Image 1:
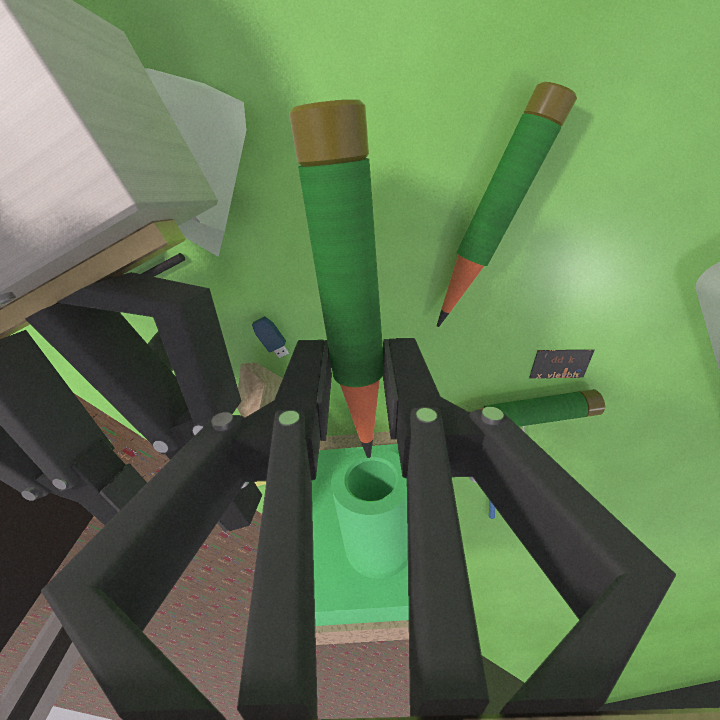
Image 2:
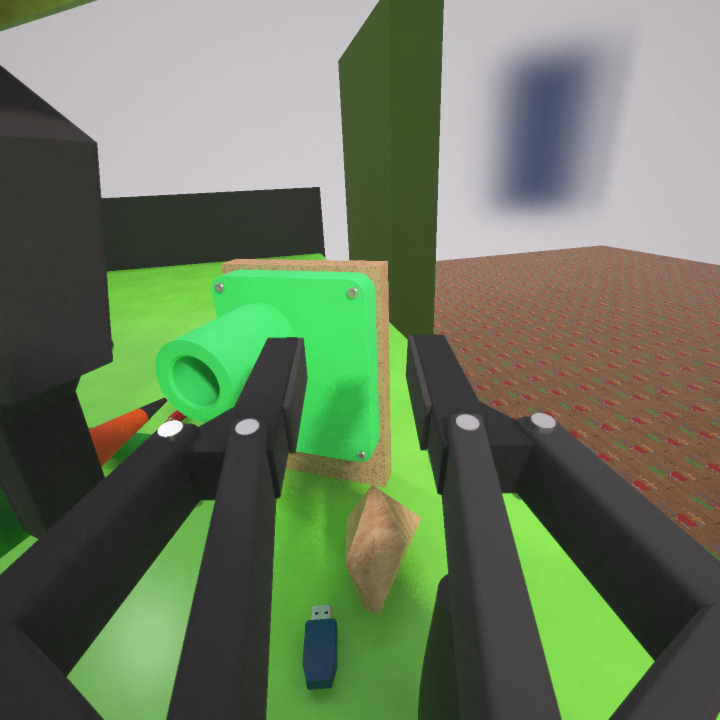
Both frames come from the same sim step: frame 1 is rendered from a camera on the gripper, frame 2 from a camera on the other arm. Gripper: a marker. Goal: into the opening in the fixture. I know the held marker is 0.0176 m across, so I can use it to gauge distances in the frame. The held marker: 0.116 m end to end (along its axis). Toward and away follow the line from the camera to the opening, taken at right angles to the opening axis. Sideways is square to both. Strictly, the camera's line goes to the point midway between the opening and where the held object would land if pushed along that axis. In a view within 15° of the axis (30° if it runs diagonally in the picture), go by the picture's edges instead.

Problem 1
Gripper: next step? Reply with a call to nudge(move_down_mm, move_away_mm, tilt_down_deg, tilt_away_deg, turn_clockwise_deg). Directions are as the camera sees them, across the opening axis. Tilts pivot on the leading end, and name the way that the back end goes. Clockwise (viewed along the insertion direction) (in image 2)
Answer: nudge(0.7, 0.4, 0, 0, 0)
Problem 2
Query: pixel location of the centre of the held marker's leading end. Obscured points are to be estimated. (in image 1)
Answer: (368, 456)
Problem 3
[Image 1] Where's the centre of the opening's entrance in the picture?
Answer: (371, 477)
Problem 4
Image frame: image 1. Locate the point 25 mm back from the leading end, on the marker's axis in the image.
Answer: (363, 409)
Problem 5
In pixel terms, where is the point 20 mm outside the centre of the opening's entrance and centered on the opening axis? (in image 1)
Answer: (367, 444)
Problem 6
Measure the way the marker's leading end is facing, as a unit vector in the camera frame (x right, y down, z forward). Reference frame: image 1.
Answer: [0.10, 0.84, 0.53]
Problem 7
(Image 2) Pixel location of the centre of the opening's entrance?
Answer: (193, 383)
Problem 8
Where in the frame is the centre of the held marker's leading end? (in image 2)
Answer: (165, 399)
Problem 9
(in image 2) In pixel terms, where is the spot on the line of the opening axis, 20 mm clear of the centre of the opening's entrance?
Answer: (153, 410)
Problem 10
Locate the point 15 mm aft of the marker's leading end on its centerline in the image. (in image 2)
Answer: (129, 423)
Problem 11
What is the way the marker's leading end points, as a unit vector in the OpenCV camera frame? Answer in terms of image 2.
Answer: [0.31, -0.40, 0.86]
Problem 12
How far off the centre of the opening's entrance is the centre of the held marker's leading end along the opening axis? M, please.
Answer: 0.0143 m
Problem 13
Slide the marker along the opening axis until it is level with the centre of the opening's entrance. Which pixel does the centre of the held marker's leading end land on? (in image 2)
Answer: (193, 381)
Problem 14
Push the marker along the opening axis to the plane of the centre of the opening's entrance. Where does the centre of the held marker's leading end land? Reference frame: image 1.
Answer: (371, 479)
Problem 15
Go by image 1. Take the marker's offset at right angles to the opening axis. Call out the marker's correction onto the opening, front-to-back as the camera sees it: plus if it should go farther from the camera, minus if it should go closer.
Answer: +0.8 mm
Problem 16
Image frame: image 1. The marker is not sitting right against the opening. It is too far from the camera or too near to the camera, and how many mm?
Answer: Too near to the camera, by 0.8 mm.
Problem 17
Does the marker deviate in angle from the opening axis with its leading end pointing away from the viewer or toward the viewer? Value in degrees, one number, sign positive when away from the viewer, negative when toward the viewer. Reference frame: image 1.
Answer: -0.3
